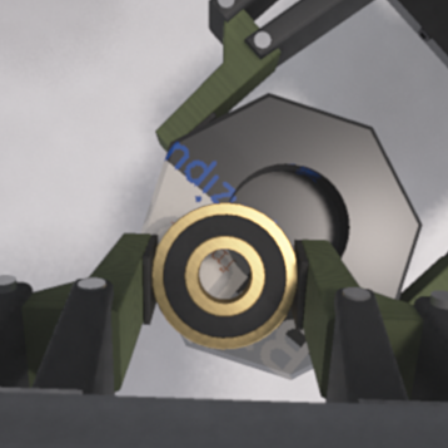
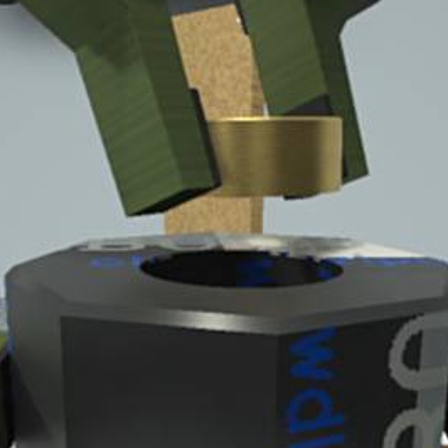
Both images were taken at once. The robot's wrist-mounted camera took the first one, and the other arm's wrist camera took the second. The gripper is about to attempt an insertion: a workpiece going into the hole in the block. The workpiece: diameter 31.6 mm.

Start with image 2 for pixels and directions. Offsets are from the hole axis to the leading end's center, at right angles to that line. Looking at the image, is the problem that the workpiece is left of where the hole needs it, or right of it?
It's right of it.

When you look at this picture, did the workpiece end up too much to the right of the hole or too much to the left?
right

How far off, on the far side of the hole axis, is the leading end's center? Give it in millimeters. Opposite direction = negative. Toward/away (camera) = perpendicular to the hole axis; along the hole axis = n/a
+19.5

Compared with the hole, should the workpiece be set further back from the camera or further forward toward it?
Further forward

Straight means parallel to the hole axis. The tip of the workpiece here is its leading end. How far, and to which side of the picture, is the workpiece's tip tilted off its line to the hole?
1.9° to the right

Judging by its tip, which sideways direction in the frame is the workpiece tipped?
Right

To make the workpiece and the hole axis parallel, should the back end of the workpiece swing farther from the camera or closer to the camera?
closer
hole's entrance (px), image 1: (286, 226)
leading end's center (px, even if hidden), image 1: (225, 273)
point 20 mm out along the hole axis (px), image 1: (296, 220)
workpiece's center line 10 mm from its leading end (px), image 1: (224, 275)
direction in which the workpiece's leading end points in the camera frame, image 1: [-0.01, -0.03, 1.00]
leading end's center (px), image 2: (251, 190)
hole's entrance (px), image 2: (241, 266)
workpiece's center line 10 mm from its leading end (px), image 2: (251, 132)
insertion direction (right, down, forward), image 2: [-0.01, 0.96, 0.27]
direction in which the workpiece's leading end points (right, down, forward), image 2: [0.02, 0.97, 0.25]
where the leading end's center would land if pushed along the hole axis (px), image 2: (250, 246)
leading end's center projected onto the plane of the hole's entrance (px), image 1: (225, 273)
